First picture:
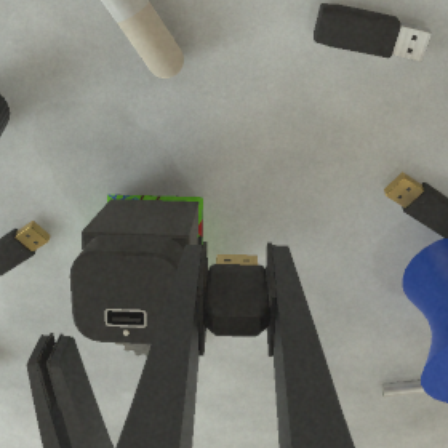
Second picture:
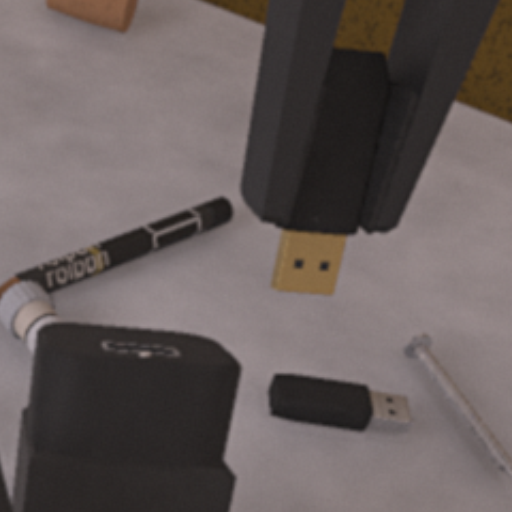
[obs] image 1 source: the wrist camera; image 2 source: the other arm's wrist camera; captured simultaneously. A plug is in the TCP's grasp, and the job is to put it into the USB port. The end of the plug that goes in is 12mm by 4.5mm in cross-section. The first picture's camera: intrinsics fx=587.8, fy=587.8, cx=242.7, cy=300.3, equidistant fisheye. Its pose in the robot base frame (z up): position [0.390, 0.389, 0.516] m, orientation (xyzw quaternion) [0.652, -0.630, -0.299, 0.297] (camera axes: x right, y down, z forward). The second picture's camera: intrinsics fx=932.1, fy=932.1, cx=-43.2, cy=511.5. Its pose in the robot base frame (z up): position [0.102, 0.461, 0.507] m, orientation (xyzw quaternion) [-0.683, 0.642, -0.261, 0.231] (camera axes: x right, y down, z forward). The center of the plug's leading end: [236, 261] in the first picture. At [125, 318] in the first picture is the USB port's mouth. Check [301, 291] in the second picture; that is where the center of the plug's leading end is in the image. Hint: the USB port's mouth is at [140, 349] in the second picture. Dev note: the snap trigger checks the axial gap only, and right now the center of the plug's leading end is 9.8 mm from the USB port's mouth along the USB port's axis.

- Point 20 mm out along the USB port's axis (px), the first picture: [114, 345]
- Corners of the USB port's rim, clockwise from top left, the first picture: [106, 310], [143, 312], [144, 325], [107, 324]
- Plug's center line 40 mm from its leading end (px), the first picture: [236, 317]
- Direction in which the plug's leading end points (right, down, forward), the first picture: [-0.01, -0.39, 0.92]
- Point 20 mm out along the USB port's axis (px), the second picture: [157, 237]
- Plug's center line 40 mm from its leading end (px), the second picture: [347, 78]
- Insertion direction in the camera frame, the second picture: [-0.08, 0.92, 0.38]
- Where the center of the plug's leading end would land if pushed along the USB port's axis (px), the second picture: [291, 338]
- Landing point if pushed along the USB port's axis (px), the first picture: [237, 251]
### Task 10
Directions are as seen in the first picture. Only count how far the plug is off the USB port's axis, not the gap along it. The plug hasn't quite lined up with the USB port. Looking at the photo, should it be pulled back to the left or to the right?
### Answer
It should be pulled back to the left.
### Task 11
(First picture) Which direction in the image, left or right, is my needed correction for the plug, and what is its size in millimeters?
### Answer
Left, 29 mm
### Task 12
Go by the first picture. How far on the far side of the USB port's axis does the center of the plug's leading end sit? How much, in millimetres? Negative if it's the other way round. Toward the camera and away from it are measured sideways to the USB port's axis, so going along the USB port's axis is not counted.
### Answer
-32
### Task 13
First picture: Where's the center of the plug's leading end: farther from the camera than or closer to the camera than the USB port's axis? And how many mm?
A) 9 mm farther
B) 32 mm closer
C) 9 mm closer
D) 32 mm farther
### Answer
B
